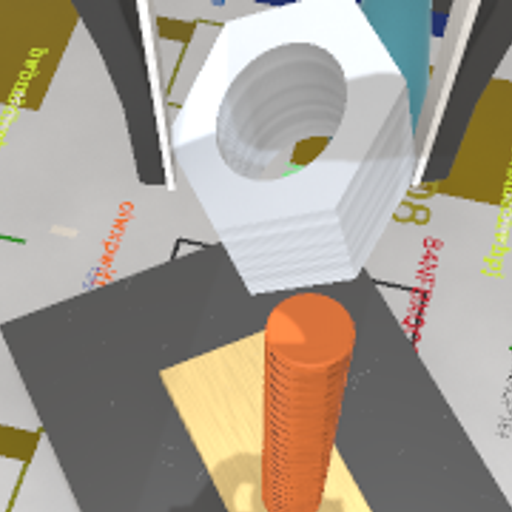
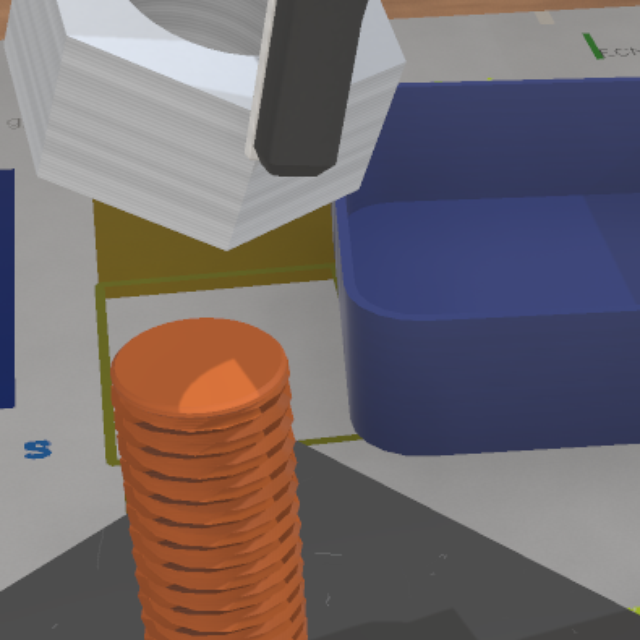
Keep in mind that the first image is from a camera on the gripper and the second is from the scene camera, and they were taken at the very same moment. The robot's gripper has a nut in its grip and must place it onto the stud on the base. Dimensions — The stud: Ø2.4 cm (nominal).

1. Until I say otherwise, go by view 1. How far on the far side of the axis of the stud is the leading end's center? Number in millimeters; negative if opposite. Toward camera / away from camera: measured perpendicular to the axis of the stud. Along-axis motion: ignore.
-1
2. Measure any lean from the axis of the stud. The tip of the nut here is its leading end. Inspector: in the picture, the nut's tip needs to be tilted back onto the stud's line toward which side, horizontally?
Left
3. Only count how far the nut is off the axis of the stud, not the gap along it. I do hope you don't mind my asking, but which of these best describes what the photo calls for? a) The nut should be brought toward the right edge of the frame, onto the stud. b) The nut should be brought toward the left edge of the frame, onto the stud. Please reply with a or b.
a
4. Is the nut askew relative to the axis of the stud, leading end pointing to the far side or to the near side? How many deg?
Far side, 14°
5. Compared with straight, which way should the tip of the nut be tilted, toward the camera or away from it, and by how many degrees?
Toward the camera, 14°
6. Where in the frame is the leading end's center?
(306, 195)
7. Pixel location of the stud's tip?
(310, 328)
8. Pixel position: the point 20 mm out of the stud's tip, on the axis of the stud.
(317, 262)
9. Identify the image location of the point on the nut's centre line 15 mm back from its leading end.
(287, 136)
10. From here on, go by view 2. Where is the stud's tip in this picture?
(198, 360)
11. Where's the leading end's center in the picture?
(183, 120)
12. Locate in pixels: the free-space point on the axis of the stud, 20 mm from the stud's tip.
(184, 228)
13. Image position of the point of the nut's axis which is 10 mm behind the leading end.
(201, 55)
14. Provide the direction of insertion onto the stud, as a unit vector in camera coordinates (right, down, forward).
[-0.05, 0.80, 0.60]
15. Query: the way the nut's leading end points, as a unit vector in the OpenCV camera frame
[-0.38, 0.62, 0.69]
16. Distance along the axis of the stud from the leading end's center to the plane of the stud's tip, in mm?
37 mm
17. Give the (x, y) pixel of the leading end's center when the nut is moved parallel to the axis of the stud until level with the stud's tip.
(209, 374)
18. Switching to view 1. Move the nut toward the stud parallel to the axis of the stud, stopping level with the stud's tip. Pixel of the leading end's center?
(295, 328)
